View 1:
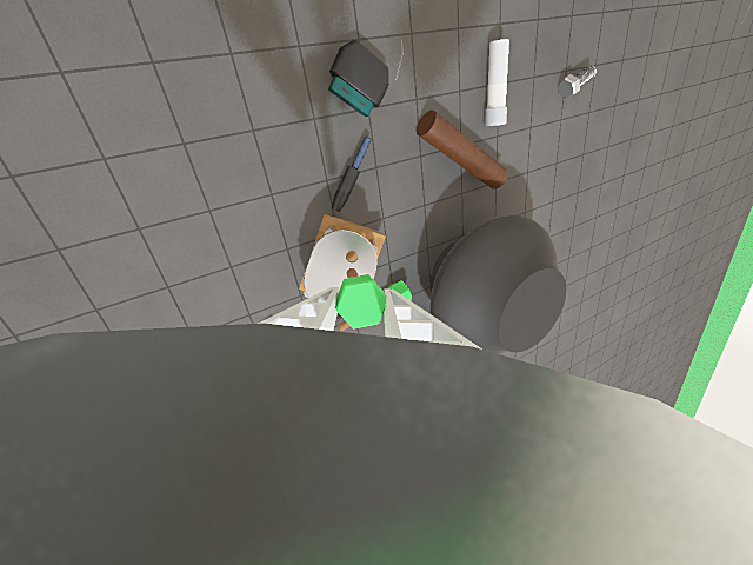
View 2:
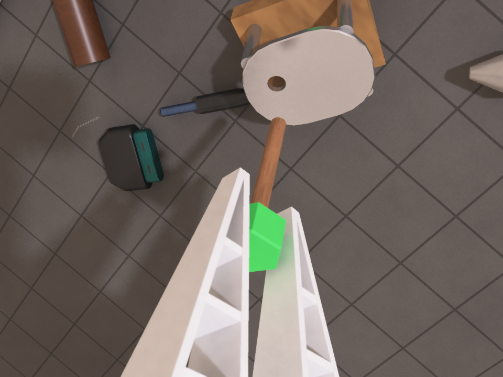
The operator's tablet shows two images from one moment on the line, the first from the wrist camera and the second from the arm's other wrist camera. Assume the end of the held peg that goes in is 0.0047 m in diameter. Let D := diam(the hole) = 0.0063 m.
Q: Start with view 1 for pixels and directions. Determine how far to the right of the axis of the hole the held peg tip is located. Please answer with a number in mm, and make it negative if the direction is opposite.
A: -0.1
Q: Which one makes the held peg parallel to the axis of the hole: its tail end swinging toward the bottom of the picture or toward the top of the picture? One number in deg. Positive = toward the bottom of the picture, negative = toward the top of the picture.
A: +2
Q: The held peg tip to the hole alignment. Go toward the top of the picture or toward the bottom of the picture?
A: Up
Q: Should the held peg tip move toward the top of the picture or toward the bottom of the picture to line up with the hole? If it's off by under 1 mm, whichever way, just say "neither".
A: Up
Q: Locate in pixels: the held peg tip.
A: (351, 273)
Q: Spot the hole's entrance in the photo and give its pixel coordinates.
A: (352, 256)
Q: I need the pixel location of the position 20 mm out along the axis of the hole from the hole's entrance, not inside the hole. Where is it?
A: (351, 265)
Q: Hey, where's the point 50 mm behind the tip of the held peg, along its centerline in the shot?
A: (362, 304)
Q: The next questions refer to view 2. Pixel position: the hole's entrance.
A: (276, 83)
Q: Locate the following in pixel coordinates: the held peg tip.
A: (278, 122)
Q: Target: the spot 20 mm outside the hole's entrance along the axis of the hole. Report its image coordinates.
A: (272, 121)
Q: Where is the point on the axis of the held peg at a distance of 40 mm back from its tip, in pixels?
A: (256, 219)
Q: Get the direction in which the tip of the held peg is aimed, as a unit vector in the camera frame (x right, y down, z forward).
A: [0.18, -0.70, 0.69]
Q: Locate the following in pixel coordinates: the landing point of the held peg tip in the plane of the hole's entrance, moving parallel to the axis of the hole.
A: (283, 79)
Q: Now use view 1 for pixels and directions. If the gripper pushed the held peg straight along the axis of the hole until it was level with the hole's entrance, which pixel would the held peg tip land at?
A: (351, 262)
